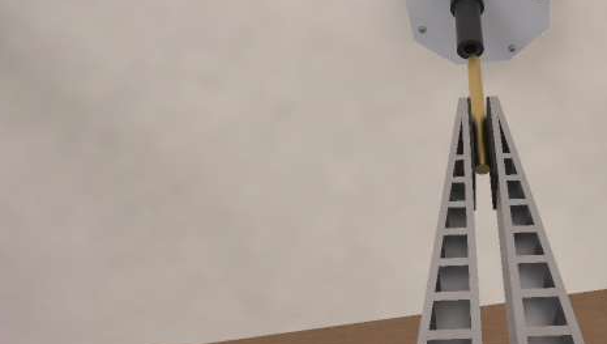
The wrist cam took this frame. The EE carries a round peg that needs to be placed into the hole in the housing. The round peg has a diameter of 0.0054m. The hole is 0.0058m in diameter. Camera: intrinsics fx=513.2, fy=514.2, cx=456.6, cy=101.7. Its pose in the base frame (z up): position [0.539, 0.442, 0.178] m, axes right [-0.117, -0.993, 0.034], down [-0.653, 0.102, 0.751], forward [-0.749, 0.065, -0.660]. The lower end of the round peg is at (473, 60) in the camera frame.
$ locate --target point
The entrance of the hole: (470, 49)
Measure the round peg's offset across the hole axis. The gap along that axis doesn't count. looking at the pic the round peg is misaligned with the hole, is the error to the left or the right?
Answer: to the right

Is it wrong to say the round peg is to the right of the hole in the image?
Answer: No

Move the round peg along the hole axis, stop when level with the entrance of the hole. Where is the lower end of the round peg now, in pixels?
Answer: (473, 52)

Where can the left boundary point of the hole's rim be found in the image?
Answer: (463, 50)

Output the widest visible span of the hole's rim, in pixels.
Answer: 14

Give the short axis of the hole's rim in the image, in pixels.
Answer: 10

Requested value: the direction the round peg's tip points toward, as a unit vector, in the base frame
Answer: [-0.16, 0.01, -0.99]

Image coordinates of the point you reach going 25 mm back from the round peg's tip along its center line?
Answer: (476, 99)

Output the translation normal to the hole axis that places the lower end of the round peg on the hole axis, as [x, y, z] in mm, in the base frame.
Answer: [1.8, 0.9, 0.0]

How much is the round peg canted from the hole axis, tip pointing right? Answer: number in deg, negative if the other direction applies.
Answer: 0

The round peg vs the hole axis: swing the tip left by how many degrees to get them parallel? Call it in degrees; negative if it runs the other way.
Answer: 0

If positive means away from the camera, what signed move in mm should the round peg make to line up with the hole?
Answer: -1.7 mm

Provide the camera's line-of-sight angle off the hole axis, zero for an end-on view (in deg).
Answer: 43

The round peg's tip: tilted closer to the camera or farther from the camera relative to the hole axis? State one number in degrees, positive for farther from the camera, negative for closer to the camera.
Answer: +9

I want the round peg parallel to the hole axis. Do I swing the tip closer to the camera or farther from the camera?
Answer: closer

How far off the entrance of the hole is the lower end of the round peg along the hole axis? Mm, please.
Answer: 4.7 mm

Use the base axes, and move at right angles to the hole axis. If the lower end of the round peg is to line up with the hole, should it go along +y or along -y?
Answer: +y

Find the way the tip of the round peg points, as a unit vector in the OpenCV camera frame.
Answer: [-0.02, -0.64, 0.77]
